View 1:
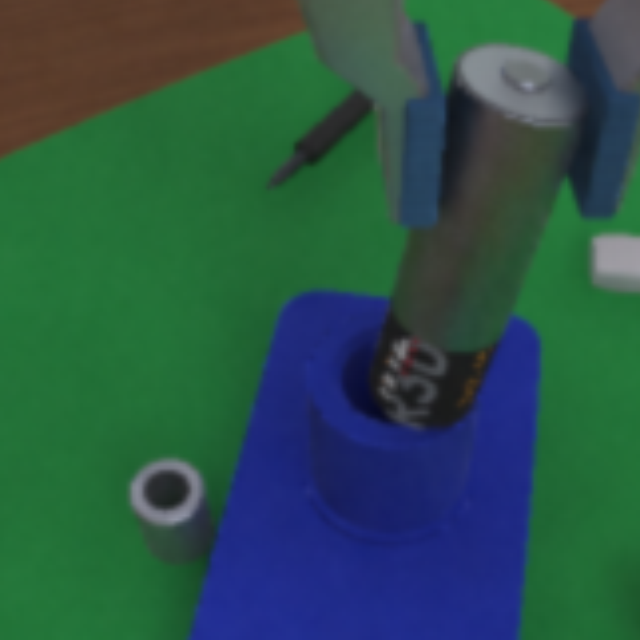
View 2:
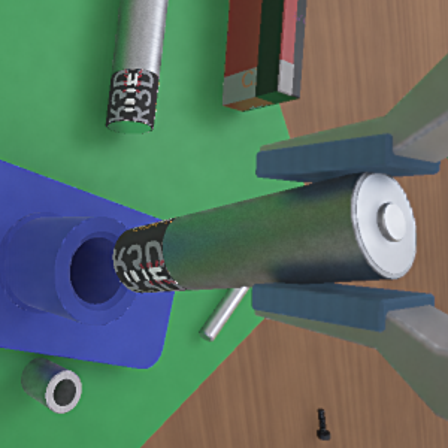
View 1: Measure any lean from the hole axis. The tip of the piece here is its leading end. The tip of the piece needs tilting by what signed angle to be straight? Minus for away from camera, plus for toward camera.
-4.1°
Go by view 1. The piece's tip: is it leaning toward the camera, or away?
toward
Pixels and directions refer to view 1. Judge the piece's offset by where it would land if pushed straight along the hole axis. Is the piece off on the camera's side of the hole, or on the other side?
the camera's side
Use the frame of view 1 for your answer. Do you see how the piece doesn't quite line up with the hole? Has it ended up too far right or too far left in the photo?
It's ended up too far right.
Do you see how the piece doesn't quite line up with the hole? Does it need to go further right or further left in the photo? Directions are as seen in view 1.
It needs to go further left.
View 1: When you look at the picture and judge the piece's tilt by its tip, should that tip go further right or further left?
The tip should go further right.
